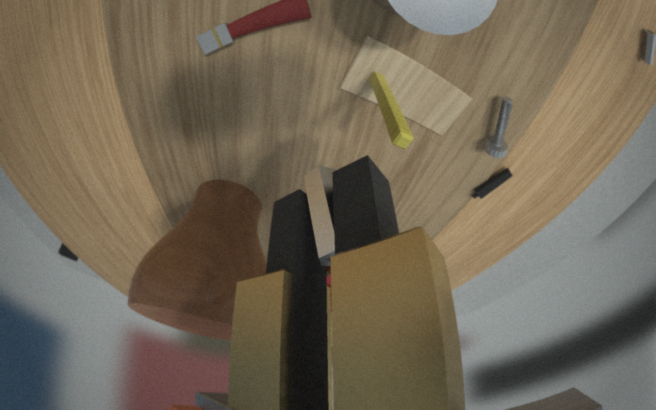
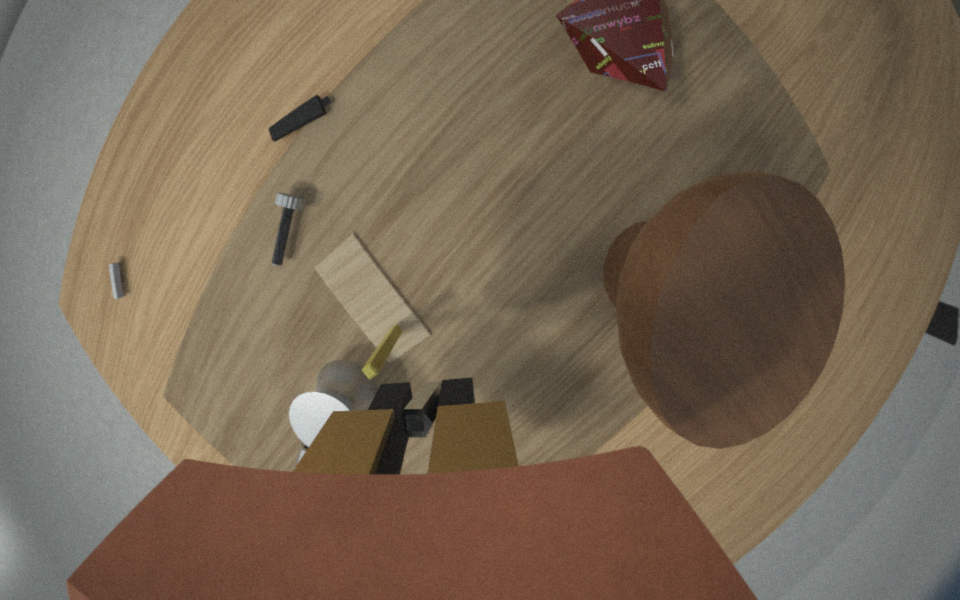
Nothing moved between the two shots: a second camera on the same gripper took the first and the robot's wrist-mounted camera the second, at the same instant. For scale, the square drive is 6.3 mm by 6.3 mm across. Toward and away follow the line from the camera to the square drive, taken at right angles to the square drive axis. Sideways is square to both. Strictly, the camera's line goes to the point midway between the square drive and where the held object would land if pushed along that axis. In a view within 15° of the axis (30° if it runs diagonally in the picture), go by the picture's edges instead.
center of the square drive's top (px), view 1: [403, 142]
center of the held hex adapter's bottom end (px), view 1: [320, 177]
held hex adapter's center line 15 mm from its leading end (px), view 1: [328, 211]
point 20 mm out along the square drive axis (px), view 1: [417, 181]
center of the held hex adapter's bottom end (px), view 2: [434, 394]
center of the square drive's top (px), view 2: [369, 372]
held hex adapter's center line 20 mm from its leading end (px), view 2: [423, 411]
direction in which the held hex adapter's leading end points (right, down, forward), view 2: [0.11, -0.10, 0.99]
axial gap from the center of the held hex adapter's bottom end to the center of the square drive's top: 8 mm
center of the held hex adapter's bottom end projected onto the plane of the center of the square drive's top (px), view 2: [436, 386]
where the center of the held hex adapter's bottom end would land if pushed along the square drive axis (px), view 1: [321, 163]

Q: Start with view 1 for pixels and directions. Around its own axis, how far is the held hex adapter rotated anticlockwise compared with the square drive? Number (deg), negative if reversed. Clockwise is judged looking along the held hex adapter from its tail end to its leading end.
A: -31

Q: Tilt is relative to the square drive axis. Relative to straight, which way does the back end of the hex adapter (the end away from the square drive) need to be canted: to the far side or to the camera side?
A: Camera side

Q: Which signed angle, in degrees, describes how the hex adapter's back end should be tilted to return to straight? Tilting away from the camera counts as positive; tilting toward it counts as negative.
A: -6°

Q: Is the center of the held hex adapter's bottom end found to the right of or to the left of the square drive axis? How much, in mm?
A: 32 mm left

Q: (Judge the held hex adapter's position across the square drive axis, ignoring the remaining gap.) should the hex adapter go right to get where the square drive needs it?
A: yes

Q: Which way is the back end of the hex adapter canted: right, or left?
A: It's canted right.

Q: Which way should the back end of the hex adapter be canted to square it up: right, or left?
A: It should be canted left.

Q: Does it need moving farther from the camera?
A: No.

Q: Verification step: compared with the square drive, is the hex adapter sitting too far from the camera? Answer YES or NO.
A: YES

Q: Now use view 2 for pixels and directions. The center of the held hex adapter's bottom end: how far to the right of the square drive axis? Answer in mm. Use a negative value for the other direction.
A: 32
